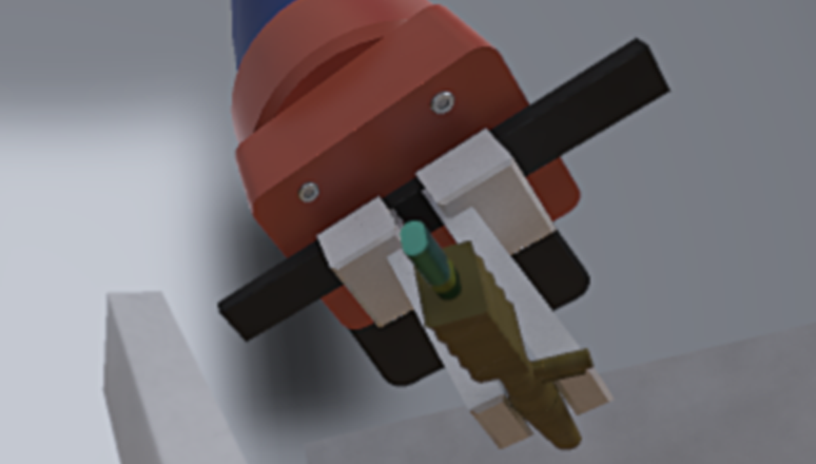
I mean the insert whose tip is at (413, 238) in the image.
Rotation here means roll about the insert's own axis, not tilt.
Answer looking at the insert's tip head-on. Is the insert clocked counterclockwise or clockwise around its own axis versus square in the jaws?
clockwise
